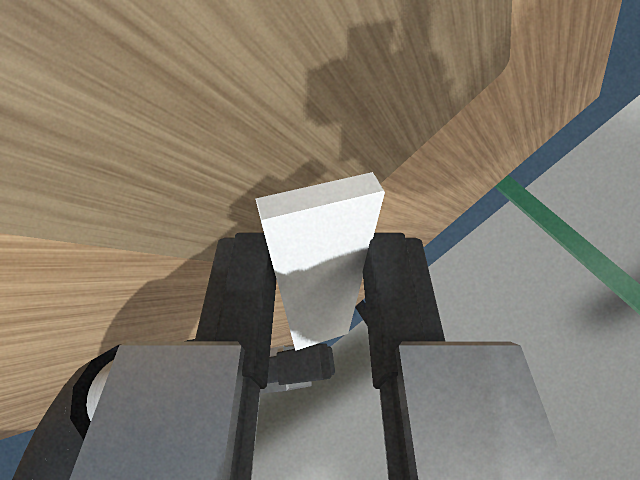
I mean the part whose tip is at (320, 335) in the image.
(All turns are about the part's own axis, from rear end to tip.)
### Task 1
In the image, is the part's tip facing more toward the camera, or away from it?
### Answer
away

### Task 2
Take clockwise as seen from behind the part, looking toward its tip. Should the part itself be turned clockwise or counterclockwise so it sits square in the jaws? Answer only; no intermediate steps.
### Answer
clockwise

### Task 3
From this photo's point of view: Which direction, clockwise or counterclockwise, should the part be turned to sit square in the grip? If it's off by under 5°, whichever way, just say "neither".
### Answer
clockwise

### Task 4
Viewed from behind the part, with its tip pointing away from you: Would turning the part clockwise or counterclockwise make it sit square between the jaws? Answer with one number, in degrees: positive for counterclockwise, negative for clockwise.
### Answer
-17
